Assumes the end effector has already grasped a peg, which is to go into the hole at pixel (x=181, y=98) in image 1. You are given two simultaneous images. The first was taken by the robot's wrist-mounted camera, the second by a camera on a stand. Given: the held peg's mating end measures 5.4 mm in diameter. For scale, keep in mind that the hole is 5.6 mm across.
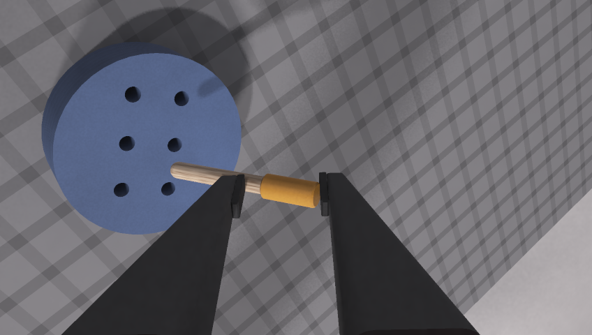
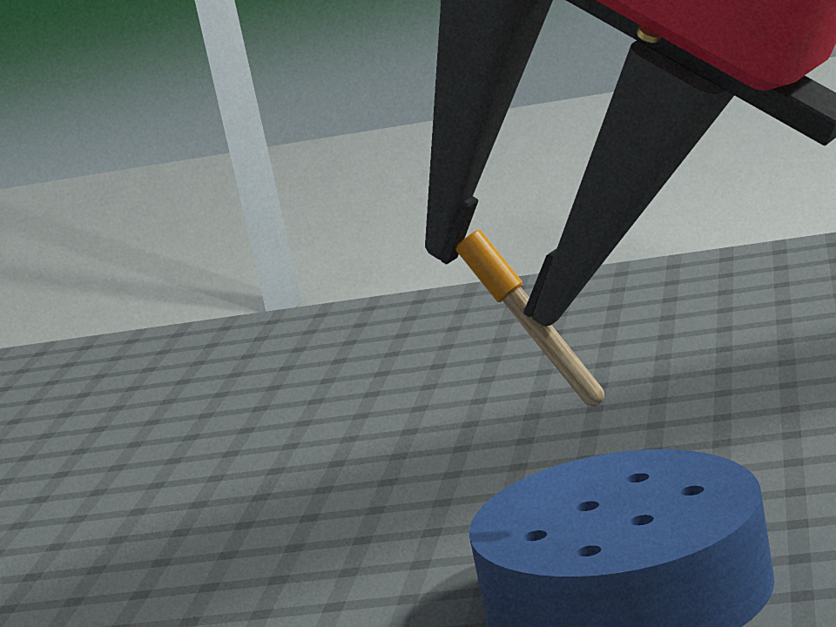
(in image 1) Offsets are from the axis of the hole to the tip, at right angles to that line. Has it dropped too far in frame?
Yes
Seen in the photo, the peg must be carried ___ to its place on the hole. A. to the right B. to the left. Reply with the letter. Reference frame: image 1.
A
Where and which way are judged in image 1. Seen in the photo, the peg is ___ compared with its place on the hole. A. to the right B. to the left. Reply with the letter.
B
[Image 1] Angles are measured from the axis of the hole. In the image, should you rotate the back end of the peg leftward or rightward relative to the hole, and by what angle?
Leftward, 35°
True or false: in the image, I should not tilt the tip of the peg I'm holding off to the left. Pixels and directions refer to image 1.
True
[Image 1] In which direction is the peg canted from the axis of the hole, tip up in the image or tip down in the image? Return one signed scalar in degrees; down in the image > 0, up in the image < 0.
1
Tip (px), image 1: (171, 168)
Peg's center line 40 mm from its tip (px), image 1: (286, 189)
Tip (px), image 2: (599, 403)
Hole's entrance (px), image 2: (535, 535)
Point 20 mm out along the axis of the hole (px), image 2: (520, 458)
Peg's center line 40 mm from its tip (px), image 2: (492, 269)
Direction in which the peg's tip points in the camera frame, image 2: [0.62, 0.78, -0.09]
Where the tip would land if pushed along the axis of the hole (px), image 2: (620, 518)
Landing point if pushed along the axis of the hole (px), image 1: (143, 139)
